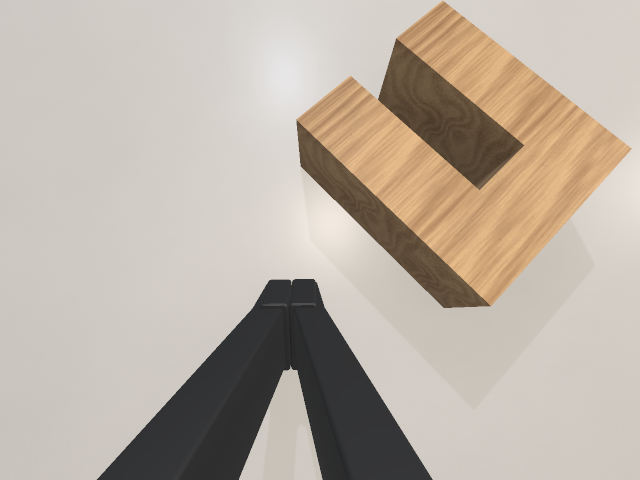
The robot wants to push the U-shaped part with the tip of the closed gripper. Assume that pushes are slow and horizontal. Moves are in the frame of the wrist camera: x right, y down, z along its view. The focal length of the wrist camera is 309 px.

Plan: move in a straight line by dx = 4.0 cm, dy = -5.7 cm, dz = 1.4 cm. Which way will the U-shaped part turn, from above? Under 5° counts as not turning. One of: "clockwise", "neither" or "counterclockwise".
clockwise

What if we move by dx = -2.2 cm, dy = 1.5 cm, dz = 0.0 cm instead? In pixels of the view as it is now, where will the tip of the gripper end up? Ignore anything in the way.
[235, 349]

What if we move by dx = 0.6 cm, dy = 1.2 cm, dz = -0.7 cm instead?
[308, 348]
